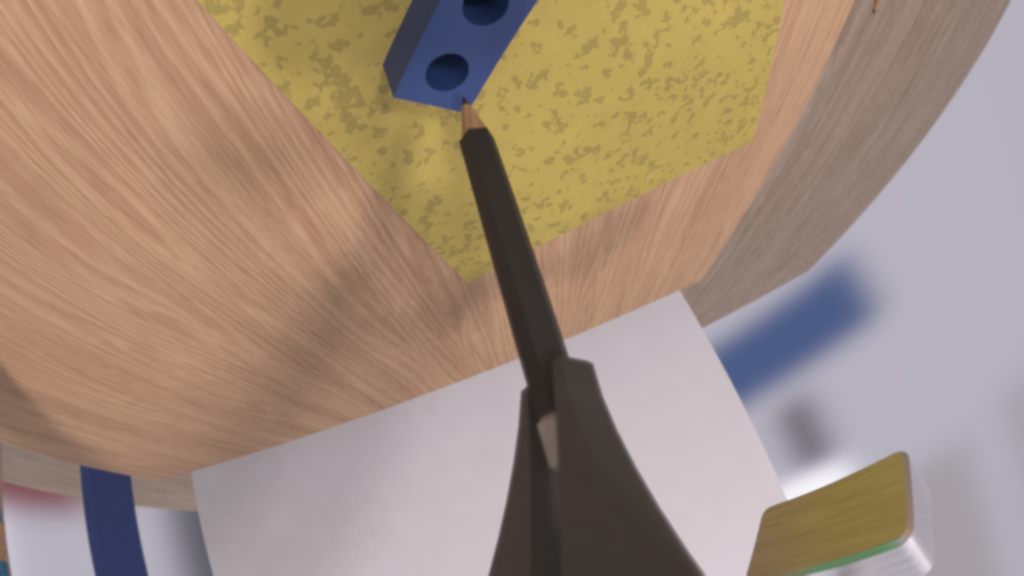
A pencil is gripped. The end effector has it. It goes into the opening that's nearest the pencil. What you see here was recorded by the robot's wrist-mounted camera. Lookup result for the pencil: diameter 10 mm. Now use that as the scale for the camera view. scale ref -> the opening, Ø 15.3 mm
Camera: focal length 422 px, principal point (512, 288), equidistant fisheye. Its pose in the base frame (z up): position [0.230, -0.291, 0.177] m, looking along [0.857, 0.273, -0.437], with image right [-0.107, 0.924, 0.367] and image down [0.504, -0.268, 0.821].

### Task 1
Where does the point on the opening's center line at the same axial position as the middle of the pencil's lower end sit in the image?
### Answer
(462, 99)

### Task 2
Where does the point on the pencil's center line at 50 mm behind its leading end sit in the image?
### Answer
(502, 222)

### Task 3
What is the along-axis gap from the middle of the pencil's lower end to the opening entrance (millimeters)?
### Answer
17.3 mm

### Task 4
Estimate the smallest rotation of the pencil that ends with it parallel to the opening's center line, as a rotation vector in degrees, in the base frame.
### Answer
[-7, -2, 0]

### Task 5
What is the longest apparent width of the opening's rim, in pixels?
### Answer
45 px

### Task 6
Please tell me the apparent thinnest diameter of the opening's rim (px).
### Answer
36 px

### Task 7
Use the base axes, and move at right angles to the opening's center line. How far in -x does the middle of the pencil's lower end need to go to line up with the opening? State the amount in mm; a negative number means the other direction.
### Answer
-0.4

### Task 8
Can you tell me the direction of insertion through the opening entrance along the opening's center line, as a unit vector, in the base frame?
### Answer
[0.00, 0.00, -1.00]

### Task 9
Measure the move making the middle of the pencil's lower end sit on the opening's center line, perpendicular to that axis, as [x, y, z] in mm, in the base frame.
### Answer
[0.4, -0.4, 0.0]

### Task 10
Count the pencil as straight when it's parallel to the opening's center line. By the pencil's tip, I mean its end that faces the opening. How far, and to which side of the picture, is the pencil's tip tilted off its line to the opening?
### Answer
6.7° to the right

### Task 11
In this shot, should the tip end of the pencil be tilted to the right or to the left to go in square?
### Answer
It should be tilted to the left.

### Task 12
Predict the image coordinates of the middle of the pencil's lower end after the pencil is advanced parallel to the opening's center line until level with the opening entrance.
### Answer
(448, 71)

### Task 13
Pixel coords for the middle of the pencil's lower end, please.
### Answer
(463, 98)

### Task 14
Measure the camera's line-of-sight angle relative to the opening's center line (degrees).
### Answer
34.0 degrees

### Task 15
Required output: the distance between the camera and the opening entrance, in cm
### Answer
14.9 cm

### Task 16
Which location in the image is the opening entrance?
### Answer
(447, 72)

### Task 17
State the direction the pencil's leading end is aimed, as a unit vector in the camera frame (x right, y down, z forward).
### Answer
[-0.25, -0.86, 0.44]
